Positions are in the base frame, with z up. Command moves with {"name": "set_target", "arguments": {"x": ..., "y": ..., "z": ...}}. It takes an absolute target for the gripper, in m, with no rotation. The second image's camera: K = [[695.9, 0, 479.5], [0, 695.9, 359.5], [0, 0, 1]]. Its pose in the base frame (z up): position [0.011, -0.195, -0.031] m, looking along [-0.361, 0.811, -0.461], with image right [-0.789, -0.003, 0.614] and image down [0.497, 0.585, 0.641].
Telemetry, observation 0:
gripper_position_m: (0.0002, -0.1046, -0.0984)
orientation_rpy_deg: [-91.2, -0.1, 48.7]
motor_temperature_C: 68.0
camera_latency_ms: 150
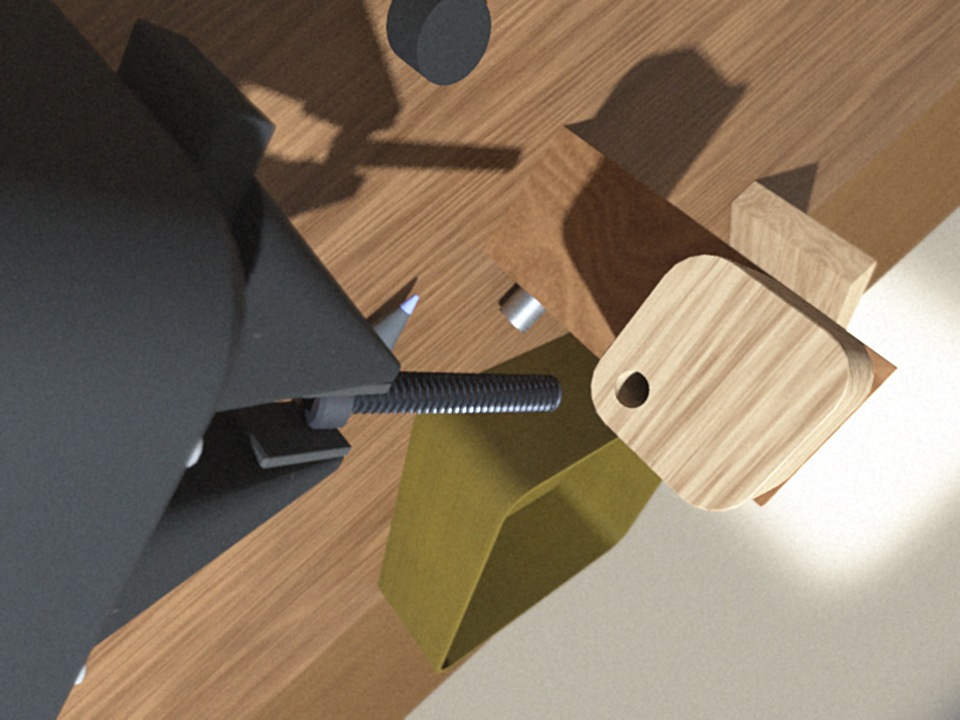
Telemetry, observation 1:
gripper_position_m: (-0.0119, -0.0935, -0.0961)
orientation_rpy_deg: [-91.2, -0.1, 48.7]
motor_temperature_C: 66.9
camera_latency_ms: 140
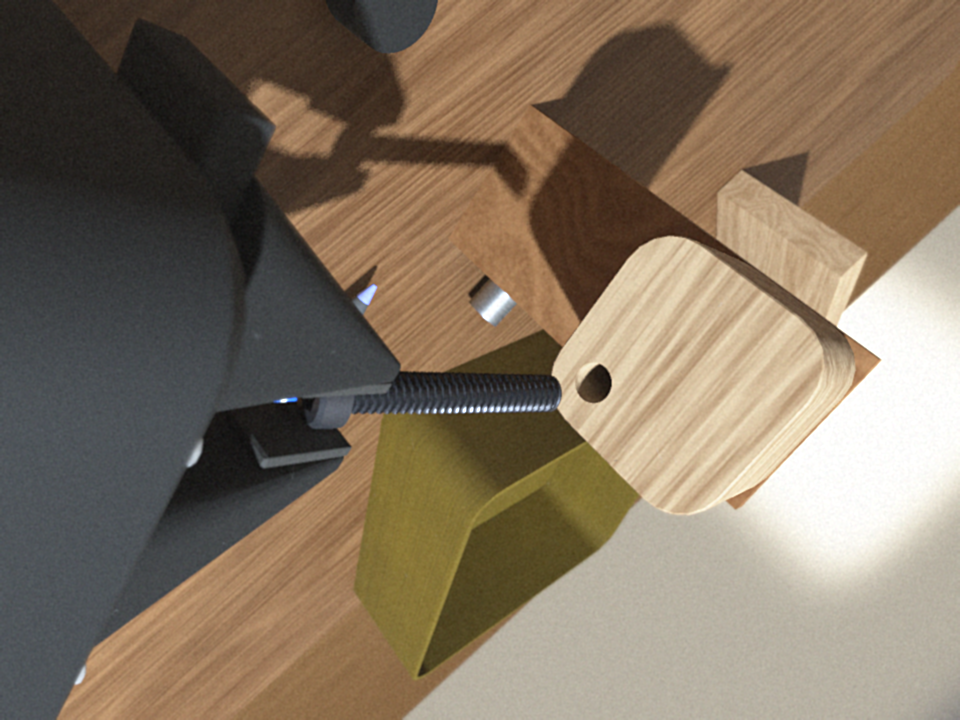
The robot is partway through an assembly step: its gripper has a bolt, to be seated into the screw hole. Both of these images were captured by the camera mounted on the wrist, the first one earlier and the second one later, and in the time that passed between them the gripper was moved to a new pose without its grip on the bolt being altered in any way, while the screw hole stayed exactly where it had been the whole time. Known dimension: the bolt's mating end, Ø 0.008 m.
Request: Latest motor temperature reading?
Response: 66.9 C

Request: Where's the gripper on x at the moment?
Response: -0.0119
